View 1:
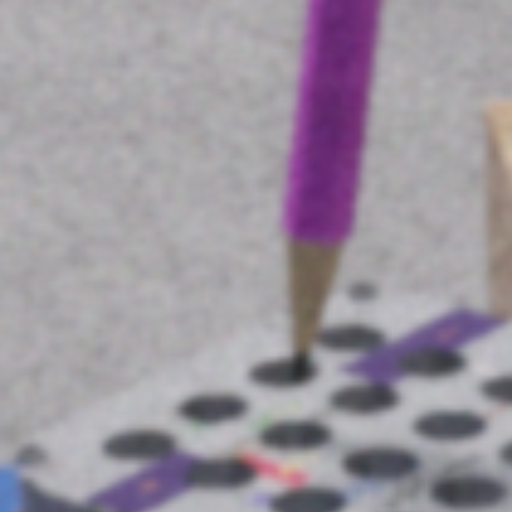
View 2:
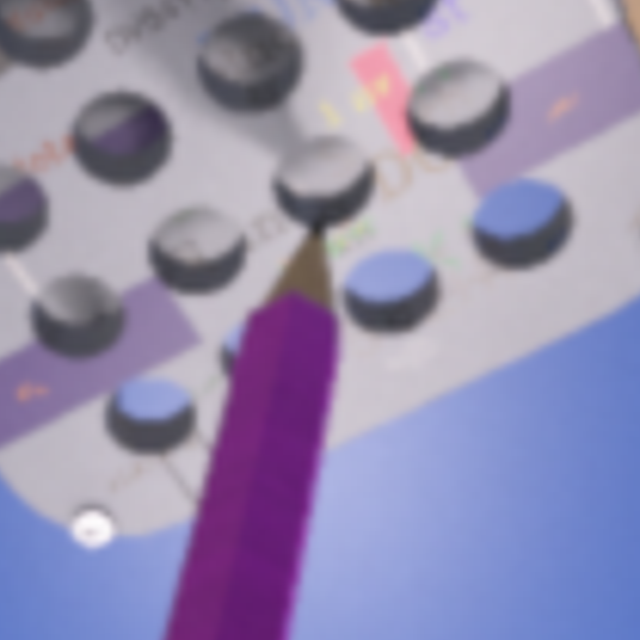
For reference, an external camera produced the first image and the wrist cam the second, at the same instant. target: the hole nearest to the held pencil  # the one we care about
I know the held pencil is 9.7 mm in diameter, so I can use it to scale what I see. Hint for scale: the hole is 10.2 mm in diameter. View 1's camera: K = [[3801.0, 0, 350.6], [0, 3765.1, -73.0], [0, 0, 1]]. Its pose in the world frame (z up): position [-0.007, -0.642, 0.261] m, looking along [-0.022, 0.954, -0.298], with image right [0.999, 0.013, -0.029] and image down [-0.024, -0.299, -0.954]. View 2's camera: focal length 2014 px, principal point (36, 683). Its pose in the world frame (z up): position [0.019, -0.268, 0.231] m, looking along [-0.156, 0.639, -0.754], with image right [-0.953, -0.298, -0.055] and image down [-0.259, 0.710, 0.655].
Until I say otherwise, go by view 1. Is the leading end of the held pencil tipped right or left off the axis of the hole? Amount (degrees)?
8° left

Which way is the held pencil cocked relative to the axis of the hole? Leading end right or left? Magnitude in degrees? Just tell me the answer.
8° left

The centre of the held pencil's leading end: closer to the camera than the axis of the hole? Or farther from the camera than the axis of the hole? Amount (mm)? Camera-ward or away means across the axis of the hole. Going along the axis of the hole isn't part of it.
0.9 mm farther

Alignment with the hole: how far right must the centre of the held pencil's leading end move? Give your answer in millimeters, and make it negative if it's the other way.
-0.5

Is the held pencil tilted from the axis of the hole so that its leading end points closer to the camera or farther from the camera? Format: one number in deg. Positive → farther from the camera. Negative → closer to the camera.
-2

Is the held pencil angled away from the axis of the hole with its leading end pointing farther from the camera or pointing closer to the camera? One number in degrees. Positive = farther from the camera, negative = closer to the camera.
-2
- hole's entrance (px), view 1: (295, 435)
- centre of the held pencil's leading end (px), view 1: (297, 386)
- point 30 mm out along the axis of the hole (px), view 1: (287, 225)
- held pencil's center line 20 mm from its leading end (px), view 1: (315, 244)
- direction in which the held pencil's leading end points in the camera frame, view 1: [-0.12, 0.96, 0.25]
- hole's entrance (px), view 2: (323, 183)
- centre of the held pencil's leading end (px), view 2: (318, 222)
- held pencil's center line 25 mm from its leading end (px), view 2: (289, 358)
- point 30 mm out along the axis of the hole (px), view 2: (341, 343)
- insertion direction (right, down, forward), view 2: [0.05, -0.66, 0.75]
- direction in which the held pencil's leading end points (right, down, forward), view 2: [0.21, -0.64, 0.74]
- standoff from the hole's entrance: 6.7 mm
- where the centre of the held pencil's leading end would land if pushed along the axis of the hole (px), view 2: (315, 190)
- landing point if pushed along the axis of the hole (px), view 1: (299, 432)
